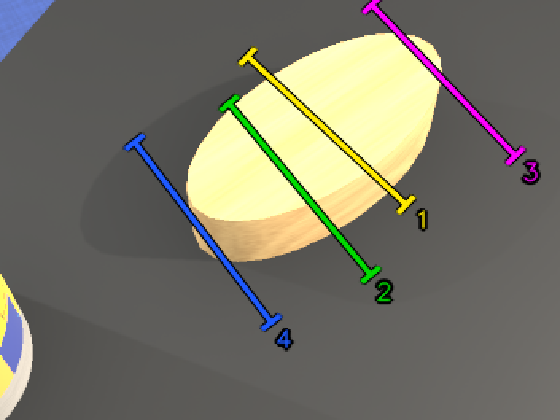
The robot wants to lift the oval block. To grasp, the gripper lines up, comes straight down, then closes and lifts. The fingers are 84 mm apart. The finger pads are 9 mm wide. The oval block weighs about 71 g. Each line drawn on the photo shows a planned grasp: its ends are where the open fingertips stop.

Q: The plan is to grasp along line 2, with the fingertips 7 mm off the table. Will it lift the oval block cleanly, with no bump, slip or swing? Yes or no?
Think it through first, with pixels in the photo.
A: Open fingertips: [229, 103] and [370, 274]
Way in: clear.
The fingers overlap it by 24 mm from their tips.
Width at the pads: 48 mm
Once gripped, the pads press on it head-on.
Weight: about 71 g
Center of mass: [316, 146], 12 mm horizontally from the middle of where it's gripped
The pads can hold that.
Answer: Yes
